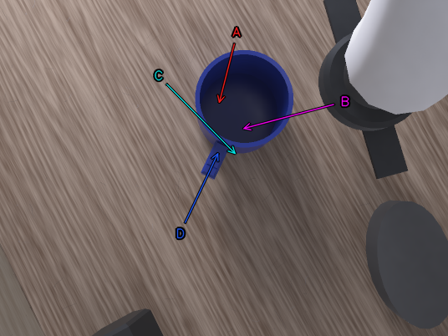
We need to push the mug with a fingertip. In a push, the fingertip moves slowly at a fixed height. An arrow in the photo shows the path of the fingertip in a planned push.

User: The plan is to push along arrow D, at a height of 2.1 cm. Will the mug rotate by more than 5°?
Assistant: No
